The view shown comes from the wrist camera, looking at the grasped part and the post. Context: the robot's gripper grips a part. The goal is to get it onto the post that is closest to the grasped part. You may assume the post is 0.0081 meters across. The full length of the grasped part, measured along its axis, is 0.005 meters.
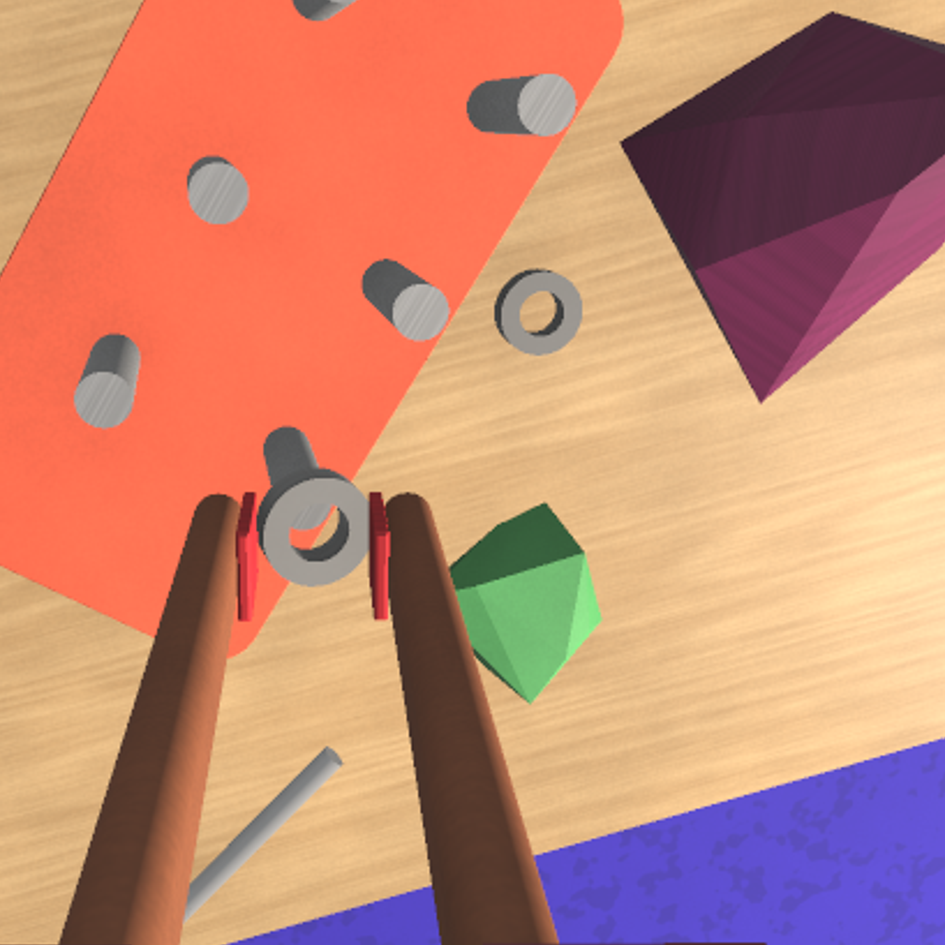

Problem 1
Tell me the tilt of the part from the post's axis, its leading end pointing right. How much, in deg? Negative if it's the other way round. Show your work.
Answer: Leading end at [309, 520]
10 mm back along its center line: [331, 547]
If it were straight, that would be at [318, 547]
The difference has a component of 12.7 px right
At about 7.64 px/mm, that's 12.7 / 7.64 = 1.7 mm
Its rear end leans asin(1.7 / 10) = 10° that way, so its leading end points left
Answer: -10
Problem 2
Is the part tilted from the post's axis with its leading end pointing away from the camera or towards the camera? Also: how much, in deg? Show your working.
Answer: Leading end at [309, 520]
10 mm back along its center line: [331, 547]
If it were straight, that would be at [318, 547]
The difference has a component of 4.0 px away from the camera
At about 7.04 px/mm, that's 4.0 / 7.04 = 0.6 mm
Its rear end leans asin(0.6 / 10) = 3° that way, so its leading end points towards the camera
Answer: Towards, 3 degrees
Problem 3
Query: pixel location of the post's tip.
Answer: [304, 504]
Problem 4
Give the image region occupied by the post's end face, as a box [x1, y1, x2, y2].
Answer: [276, 478, 331, 530]
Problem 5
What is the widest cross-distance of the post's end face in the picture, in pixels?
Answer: 55 px
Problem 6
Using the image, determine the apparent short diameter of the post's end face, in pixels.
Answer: 51 px
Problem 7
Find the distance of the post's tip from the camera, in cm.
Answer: 15.7 cm
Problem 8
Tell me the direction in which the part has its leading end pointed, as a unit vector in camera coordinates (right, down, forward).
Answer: [-0.29, -0.27, 0.92]
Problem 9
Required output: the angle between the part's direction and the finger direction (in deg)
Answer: 17 degrees
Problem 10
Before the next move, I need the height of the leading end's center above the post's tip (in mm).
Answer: 6.5 mm
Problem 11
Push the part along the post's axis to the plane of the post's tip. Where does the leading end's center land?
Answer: [304, 504]
